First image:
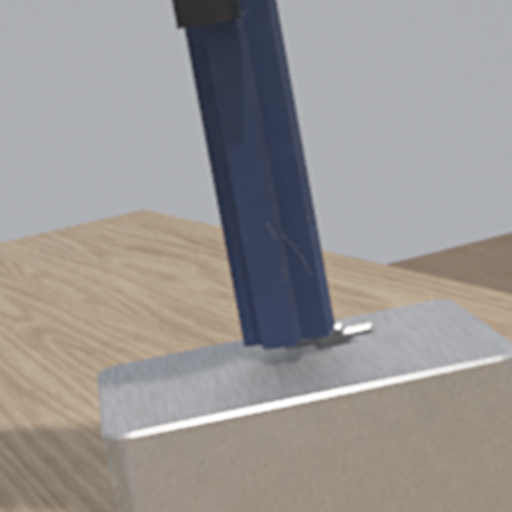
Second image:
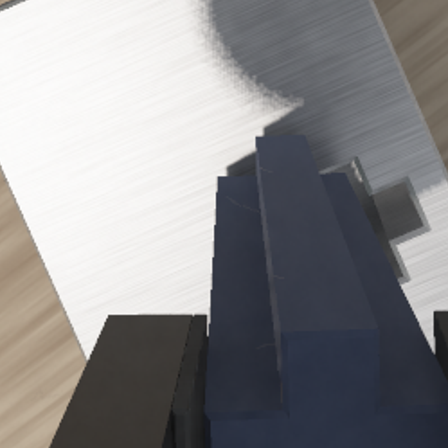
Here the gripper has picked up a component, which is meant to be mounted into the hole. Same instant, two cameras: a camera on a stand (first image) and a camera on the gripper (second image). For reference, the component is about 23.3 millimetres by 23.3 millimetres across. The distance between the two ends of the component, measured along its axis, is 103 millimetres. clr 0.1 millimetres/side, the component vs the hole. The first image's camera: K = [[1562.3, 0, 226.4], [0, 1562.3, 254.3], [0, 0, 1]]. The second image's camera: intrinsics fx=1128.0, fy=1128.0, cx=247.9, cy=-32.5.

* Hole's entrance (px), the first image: x=329, y=336
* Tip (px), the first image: x=290, y=338
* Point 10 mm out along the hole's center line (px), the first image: x=323, y=301
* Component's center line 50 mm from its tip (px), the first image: x=255, y=152
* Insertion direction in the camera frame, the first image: [0.18, 0.97, 0.16]
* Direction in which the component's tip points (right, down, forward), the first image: [0.18, 0.98, 0.12]
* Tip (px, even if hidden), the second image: x=281, y=198
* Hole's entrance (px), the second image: x=356, y=229
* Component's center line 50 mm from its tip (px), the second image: x=298, y=281
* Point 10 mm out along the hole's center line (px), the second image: x=360, y=245
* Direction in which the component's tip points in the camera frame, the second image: [-0.02, -0.03, 1.00]
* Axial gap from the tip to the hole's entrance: 0.0039 m
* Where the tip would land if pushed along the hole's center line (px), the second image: x=281, y=193
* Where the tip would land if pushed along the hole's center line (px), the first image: x=292, y=352

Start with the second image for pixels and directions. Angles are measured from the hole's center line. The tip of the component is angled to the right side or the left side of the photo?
It is angled to the left side.

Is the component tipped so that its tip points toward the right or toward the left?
Its tip points toward the left.

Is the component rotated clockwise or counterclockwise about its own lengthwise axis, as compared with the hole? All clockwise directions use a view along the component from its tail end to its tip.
Clockwise

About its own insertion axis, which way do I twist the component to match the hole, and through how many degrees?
Counterclockwise, through 22 degrees.

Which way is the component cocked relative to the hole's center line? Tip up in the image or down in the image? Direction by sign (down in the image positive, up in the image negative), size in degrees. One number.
1

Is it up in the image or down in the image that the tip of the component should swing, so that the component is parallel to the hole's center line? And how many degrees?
Up, 1°

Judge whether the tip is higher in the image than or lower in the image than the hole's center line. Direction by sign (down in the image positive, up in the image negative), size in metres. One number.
-0.0068
